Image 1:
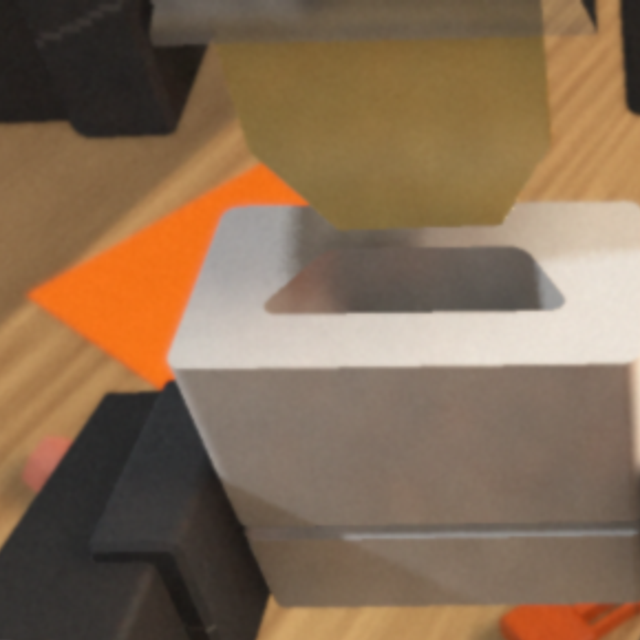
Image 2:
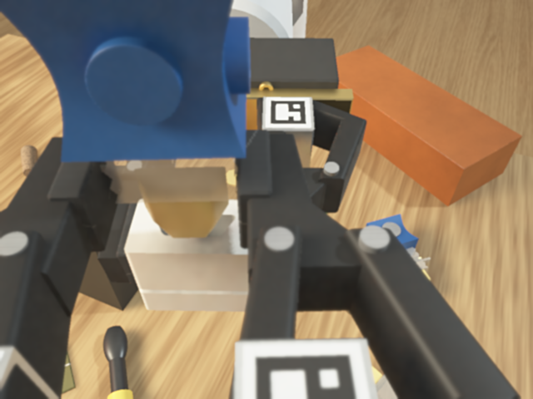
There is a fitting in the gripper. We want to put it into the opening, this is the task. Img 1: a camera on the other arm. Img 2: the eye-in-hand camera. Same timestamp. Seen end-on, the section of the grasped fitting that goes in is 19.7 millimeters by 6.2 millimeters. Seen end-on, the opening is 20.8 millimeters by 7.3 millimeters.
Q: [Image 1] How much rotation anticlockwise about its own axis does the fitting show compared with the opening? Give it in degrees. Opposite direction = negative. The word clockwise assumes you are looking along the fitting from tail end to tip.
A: 2
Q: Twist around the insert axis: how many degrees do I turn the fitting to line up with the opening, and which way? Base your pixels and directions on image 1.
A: 2°, clockwise
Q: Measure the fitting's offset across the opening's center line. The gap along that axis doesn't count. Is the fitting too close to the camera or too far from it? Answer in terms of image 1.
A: Too far
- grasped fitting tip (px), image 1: (421, 212)
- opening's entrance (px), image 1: (419, 279)
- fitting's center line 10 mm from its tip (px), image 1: (397, 82)
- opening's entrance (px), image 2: (193, 224)
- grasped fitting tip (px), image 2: (189, 231)
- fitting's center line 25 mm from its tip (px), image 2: (173, 153)
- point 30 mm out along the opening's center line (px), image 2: (176, 129)
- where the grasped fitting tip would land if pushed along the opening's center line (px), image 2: (191, 238)
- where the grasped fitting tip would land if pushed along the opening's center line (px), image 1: (427, 241)
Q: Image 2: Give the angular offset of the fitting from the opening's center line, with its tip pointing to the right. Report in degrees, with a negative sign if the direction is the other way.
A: 1
